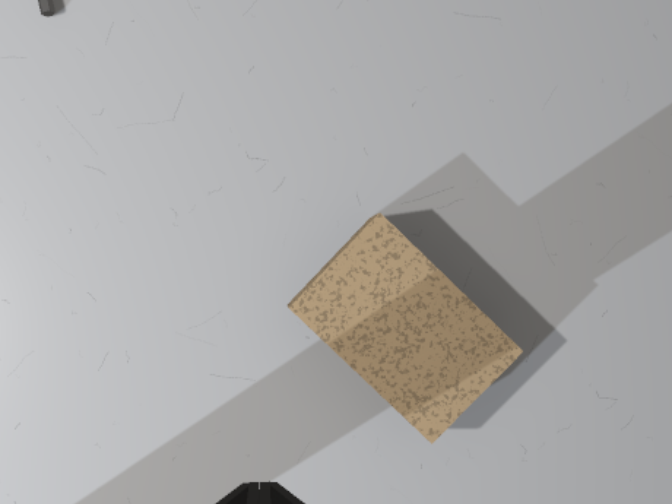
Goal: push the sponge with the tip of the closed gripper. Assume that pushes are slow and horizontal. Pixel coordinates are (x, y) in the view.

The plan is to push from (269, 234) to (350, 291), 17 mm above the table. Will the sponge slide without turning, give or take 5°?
Yes
